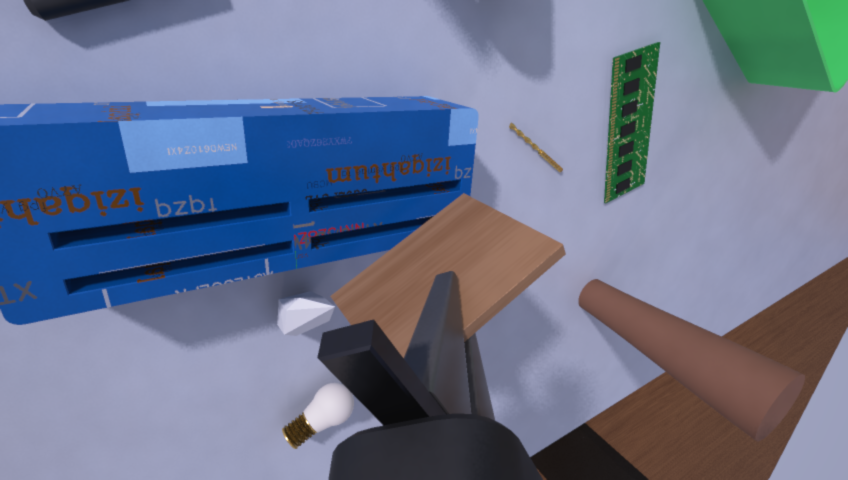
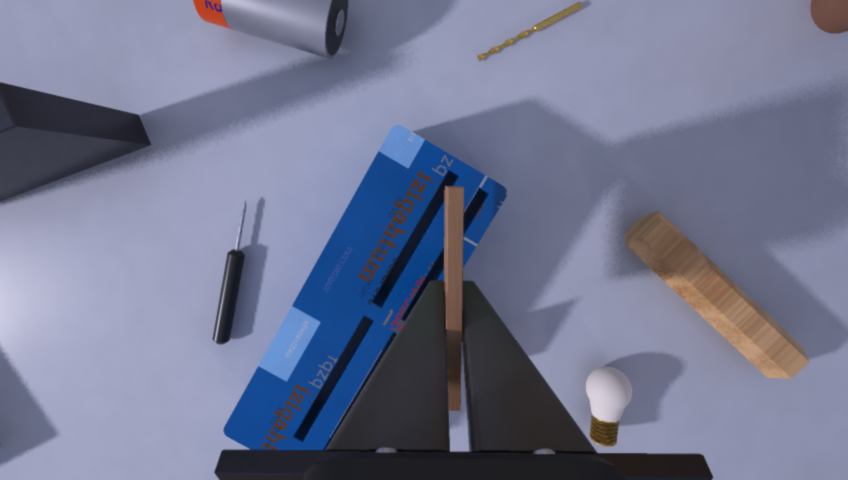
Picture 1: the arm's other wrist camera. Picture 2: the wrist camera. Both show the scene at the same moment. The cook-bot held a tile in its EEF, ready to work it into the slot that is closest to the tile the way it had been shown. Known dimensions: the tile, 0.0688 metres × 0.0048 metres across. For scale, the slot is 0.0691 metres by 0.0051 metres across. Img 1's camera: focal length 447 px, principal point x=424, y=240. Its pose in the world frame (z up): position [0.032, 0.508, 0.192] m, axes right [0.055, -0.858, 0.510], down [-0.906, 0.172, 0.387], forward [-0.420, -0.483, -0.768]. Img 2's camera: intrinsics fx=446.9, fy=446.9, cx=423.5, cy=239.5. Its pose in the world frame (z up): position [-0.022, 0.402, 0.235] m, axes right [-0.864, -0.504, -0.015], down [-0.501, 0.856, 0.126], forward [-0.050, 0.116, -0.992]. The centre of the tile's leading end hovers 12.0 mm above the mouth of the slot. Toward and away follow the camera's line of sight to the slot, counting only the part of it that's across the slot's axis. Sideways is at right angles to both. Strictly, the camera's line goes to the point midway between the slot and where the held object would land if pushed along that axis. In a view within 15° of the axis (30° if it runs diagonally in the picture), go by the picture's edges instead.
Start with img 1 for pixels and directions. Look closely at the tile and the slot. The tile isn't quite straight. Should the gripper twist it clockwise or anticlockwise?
clockwise
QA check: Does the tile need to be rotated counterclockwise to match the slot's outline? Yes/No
No
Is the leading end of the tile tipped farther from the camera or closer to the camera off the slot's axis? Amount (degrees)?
1° farther
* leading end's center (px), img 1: x=401, y=246
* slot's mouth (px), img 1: x=391, y=229
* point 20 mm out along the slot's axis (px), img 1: x=414, y=248
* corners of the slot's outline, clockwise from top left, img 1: x=311, y=237, x=458, y=212, x=457, y=222, x=312, y=249
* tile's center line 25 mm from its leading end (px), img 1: x=433, y=273
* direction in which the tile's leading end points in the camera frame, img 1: [-0.50, -0.38, 0.78]
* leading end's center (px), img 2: x=449, y=267
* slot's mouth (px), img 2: x=444, y=257
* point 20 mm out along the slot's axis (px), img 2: x=446, y=265
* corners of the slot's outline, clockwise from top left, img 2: x=479, y=188, x=489, y=193, x=411, y=324, x=401, y=319
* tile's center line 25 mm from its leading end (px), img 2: x=451, y=280
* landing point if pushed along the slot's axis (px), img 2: x=448, y=262
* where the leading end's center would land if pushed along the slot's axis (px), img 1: x=388, y=235
